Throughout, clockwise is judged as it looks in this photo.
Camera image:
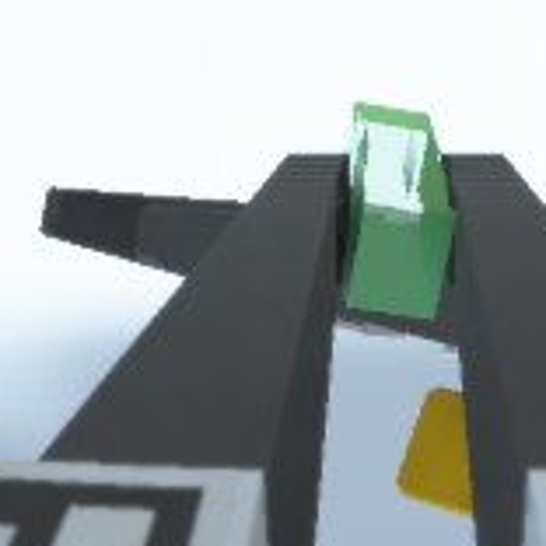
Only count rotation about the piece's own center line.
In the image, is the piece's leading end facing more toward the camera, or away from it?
away

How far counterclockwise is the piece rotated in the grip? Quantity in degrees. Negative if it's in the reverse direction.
-11
